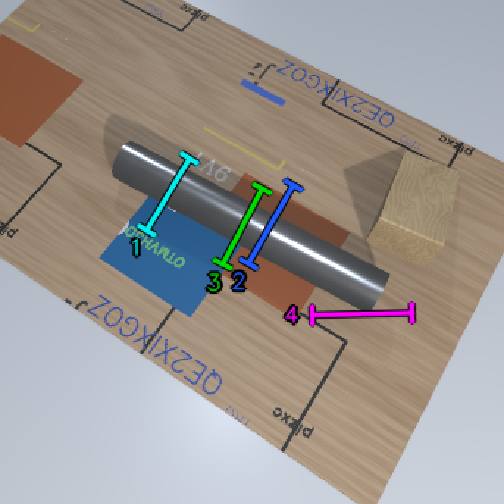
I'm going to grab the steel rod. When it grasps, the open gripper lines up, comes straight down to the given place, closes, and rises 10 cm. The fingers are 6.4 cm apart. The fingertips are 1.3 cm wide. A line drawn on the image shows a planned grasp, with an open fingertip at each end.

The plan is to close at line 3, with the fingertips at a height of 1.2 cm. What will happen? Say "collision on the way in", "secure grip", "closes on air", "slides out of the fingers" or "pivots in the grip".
secure grip
